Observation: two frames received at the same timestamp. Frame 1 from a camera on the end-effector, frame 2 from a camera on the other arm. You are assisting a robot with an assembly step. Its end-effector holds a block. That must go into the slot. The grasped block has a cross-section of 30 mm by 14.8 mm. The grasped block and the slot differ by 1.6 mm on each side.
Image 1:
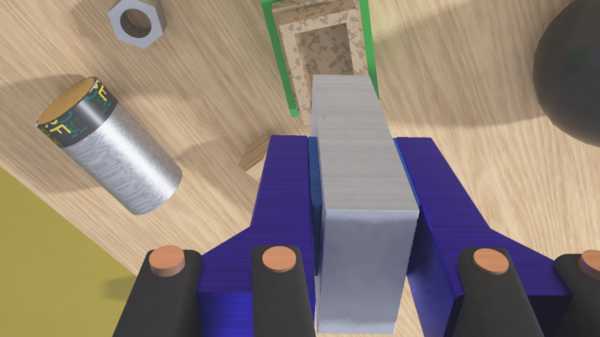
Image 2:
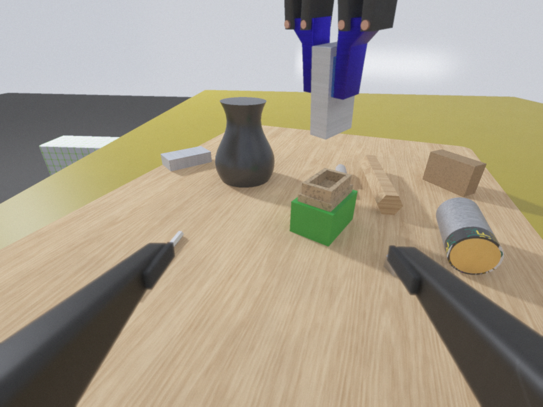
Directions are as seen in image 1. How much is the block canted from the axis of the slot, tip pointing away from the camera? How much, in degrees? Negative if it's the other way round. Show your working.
If it were straight, the block would be seen about 35° from end-on
It's seen about 28° from end-on
Its back end leans 35 - 28 = 7° toward the camera, so its tip points away from the camera
=> 7
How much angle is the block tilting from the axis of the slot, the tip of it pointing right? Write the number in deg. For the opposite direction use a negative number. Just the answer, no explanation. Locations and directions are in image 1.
0
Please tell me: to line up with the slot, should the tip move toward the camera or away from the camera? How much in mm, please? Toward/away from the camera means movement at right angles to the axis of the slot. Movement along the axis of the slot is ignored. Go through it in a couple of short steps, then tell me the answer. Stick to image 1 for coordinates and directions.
Image 1: tip at (337, 125), slot at (327, 72)
Image 2: tip at (331, 131), slot at (327, 178)
Let g be the gap along the axis, d the offset away from image 1's camera, and s the offset to the right in image 1
s ≈ -0.1 mm
In image 1 it looks 15.0 mm out along the axis: 0.48 g + 0.88 d = 15.0
In image 2 it looks 35.5 mm out along the axis: 0.92 g + 0.37 d + 0.16 s = 35.5
Solving: g = 40.7 mm, d = -5.1 mm
=> away, 5.1 mm
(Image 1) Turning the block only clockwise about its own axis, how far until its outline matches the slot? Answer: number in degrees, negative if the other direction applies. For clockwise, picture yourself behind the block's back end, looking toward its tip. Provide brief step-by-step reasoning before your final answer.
Across its tip, its midline runs from (310, 125) to (363, 126)
Matched to the slot, that would run from (311, 130) to (363, 120)
So it's rolled about 13° clockwise
=> -13
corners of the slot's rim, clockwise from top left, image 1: (293, 34), (346, 22), (358, 106), (311, 115)
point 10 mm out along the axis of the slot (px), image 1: (330, 86)
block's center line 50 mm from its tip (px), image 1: (357, 246)
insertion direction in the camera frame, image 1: [-0.04, -0.64, 0.77]
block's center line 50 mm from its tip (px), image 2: (335, 58)
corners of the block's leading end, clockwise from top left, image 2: (310, 134), (335, 123), (351, 128), (325, 139)
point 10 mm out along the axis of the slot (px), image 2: (329, 167)
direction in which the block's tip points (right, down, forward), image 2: [0.06, 0.82, 0.57]
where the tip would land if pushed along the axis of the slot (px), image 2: (325, 180)
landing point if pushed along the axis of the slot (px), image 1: (325, 59)
